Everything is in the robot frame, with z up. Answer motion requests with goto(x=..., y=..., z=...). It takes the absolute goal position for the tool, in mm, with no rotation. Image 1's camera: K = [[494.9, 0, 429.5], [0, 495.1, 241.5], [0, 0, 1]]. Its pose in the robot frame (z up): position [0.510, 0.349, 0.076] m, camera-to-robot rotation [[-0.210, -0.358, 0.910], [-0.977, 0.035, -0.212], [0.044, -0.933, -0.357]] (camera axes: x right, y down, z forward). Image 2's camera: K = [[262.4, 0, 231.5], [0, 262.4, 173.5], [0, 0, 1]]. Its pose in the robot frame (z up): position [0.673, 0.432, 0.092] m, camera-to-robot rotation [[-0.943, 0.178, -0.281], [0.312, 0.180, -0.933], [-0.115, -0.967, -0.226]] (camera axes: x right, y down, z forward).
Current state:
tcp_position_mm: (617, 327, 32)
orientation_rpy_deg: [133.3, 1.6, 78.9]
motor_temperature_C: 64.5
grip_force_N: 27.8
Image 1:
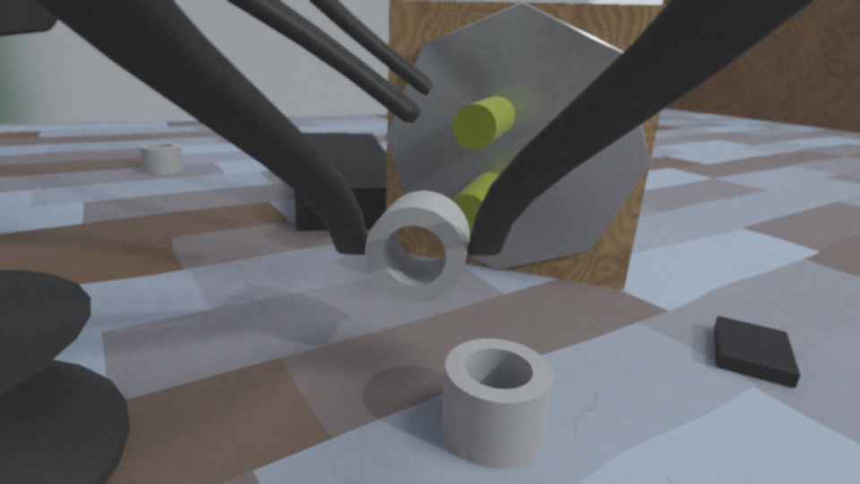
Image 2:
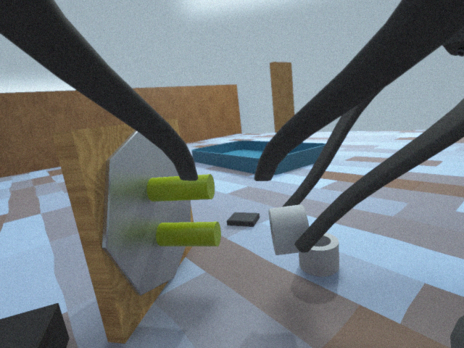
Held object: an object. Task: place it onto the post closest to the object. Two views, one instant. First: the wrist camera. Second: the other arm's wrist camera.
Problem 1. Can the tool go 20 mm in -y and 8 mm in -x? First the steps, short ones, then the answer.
Now at (617, 327, 32)
Move by (-8, -20, 0)
x: 617 - 8 = 609
y: 327 - 20 = 307
z: 32 + 0 = 32
Answer: goto(x=609, y=307, z=32)
